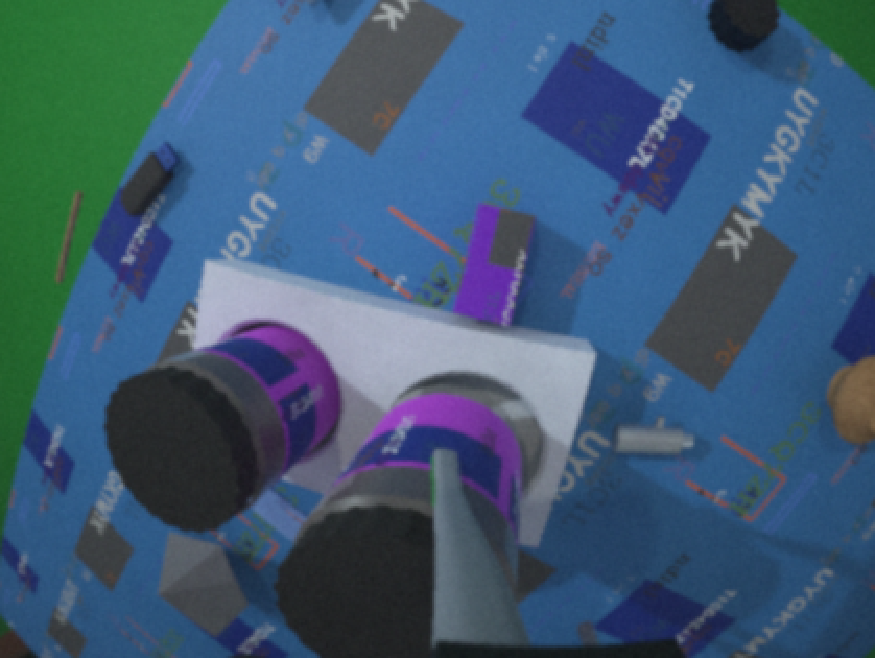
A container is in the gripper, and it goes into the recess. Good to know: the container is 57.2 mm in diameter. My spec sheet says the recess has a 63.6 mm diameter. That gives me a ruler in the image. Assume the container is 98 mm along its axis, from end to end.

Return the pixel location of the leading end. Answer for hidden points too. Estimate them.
[448, 449]
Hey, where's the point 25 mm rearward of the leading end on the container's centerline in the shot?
[438, 479]
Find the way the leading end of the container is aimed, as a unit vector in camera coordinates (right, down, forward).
[0.18, 0.03, 0.98]
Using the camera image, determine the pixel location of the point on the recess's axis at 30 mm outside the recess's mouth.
[452, 484]
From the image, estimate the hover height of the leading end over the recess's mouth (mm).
2.0
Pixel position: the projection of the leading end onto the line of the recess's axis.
[462, 452]
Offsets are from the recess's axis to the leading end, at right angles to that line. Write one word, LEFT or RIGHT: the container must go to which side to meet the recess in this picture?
RIGHT
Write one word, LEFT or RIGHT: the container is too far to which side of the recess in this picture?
LEFT
